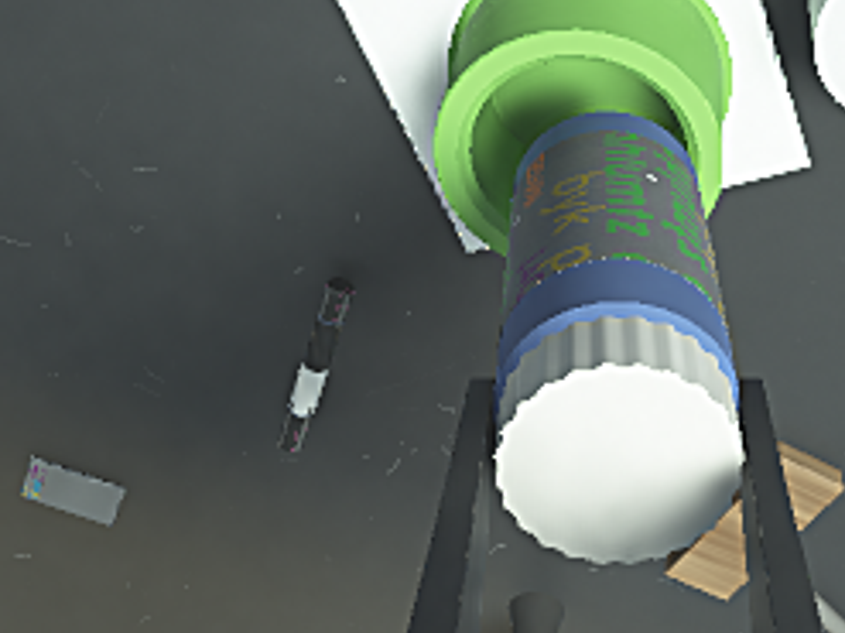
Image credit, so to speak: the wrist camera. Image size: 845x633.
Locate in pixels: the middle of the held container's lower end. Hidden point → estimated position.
(606, 194)
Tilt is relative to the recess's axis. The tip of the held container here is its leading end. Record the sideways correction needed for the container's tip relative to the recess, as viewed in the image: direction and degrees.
Right, 4°
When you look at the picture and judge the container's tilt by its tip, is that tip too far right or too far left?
The tip is too far left.
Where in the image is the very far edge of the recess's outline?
(567, 251)
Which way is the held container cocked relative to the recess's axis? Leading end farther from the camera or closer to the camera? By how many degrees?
10° farther
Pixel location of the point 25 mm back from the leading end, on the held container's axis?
(609, 258)
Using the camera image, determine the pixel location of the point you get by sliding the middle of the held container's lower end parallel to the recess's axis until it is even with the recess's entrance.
(608, 176)
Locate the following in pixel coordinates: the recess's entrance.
(578, 163)
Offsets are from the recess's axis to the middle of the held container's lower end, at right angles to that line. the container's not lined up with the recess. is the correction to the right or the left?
to the left
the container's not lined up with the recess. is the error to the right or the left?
to the right
